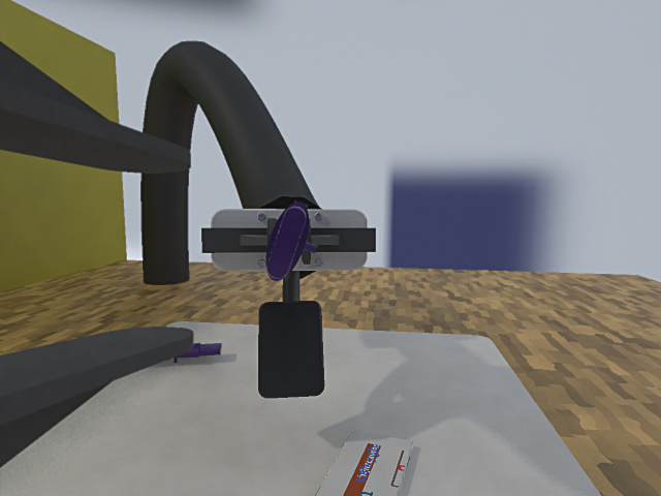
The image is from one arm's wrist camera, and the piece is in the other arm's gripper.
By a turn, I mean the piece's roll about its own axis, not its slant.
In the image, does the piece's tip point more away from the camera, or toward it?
Toward
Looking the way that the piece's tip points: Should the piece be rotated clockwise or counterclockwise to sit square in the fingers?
Clockwise
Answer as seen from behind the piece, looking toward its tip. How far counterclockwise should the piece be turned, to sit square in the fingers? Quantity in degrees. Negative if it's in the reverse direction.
-19
